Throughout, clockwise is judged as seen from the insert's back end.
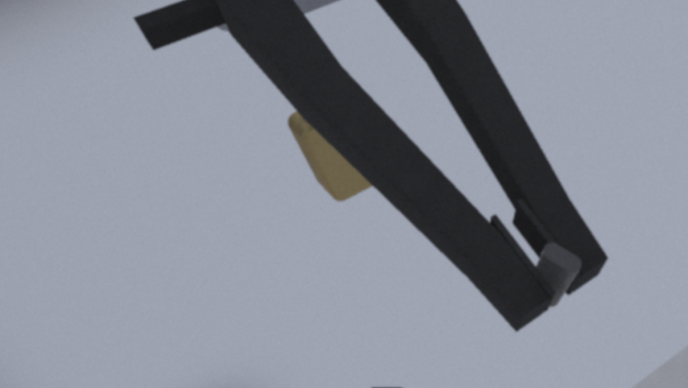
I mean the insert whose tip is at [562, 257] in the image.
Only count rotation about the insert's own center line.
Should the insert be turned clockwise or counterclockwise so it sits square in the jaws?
counterclockwise
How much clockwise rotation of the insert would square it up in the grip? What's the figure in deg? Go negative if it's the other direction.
-23
